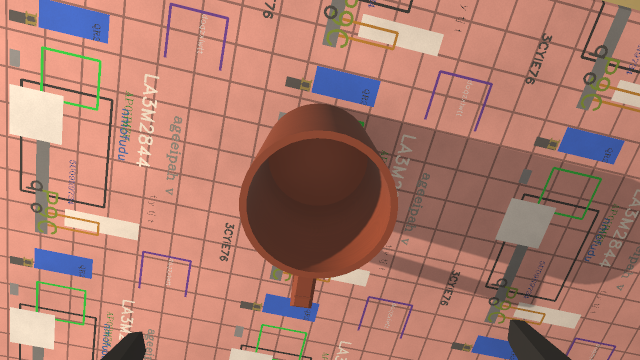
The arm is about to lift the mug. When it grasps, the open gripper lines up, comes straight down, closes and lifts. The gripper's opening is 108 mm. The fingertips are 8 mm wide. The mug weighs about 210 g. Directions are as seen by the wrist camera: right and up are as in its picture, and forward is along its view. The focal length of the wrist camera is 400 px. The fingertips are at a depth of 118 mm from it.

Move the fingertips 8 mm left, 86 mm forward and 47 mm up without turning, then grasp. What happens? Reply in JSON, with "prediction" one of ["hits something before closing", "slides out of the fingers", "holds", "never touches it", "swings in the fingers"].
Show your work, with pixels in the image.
Open fingertips: [203, 180] and [414, 173]
Their height above the table: 74 mm
Way in: clear.
The fingers overlap it by 20 mm from their tips.
Width at the pads: 73 mm
Once gripped, the pads press on it about 10° from head-on.
Weight: about 210 g
Center of mass: [316, 185], 17 mm horizontally from the middle of where it's gripped
The pads can hold that.
Answer: {"prediction": "holds"}
